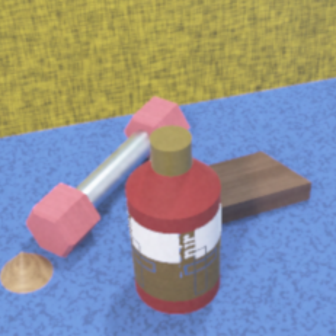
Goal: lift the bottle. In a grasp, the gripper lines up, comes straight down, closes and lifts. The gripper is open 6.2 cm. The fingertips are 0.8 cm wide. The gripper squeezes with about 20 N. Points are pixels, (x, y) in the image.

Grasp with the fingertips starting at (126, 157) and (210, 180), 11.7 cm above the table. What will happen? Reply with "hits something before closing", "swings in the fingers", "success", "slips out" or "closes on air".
success
